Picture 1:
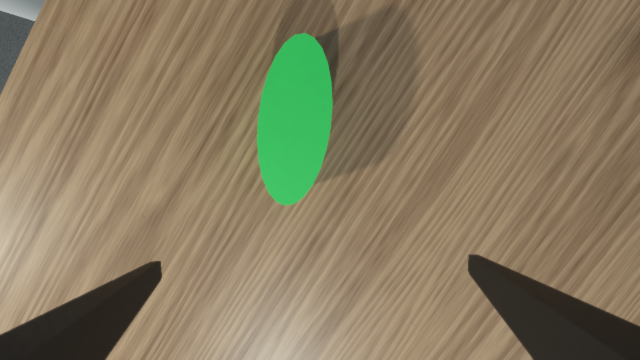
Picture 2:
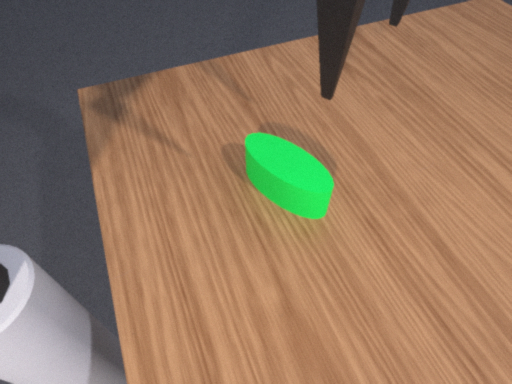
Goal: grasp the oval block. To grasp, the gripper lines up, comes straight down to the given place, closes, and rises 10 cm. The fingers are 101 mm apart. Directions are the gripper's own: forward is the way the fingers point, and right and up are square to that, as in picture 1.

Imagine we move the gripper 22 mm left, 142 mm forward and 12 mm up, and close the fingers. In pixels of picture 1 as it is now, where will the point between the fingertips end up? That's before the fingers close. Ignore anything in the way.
(281, 167)

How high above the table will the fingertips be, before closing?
14 mm

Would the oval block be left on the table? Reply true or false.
false
